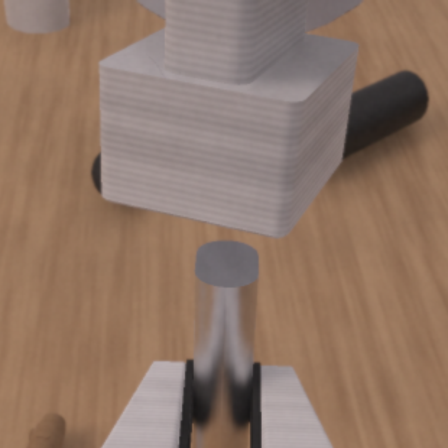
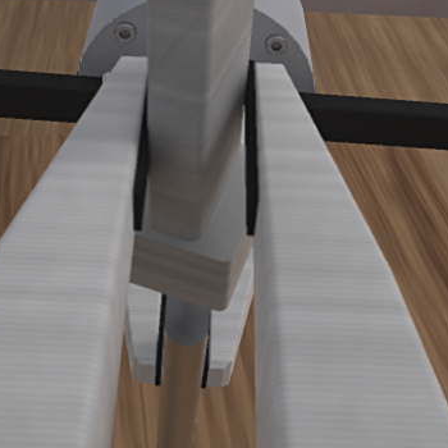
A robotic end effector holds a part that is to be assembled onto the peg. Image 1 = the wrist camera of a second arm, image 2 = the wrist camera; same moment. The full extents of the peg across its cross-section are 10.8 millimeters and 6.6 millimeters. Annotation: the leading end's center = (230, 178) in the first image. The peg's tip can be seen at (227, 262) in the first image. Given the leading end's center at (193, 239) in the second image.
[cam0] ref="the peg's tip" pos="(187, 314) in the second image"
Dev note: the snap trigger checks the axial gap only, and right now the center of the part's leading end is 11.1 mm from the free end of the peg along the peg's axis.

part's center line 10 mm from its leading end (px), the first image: (238, 65)
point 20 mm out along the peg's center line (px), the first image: (234, 61)
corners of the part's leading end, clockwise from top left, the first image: (96, 200), (187, 129), (343, 160), (284, 242)
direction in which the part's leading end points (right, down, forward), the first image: [-0.09, 0.79, 0.61]
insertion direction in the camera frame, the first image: [-0.05, 0.79, 0.61]
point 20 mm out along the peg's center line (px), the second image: (196, 227)
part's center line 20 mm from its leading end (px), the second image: (198, 139)
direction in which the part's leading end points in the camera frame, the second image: [-0.06, 0.74, 0.66]
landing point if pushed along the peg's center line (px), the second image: (189, 285)
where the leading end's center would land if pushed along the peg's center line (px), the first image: (226, 286)
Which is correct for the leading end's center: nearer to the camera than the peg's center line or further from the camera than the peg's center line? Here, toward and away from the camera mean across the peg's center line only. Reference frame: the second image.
further
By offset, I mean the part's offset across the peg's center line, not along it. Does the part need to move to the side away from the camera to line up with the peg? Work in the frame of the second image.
No
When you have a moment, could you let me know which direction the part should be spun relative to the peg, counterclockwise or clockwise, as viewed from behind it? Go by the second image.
Counterclockwise
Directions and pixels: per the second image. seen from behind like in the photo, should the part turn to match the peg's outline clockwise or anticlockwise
anticlockwise
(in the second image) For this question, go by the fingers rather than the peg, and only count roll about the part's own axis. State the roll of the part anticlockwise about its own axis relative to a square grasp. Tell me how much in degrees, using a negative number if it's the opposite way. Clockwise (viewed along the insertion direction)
-18
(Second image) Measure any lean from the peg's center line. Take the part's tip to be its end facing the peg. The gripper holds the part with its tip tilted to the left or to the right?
The tip is tilted to the right.
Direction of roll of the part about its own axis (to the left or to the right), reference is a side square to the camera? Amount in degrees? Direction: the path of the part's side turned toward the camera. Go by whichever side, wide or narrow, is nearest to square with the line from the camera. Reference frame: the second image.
left, 18 degrees
